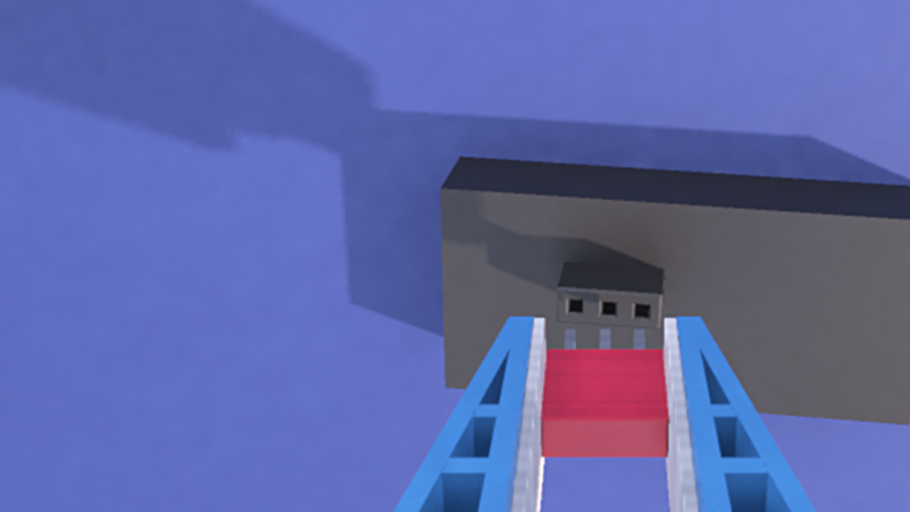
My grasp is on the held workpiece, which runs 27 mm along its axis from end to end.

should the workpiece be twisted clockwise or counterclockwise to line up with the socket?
clockwise
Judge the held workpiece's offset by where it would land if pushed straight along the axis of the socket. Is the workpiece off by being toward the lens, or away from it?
Away from the lens, 1 mm.
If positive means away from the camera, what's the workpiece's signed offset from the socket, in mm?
+1 mm
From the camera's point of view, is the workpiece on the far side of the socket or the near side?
The far side
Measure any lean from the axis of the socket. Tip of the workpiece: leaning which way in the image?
Left
